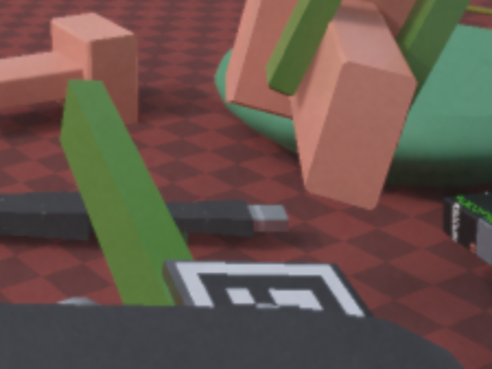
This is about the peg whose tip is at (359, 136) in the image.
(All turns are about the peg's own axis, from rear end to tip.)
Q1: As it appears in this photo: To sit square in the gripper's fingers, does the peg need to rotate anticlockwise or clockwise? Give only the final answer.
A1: clockwise

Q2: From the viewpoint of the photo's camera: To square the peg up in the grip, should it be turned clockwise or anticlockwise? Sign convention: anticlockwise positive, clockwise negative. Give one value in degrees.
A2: -9

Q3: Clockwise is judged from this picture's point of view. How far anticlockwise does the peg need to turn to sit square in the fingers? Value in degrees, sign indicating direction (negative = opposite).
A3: -9

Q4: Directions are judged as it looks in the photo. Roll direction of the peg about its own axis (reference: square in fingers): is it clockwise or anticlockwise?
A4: anticlockwise
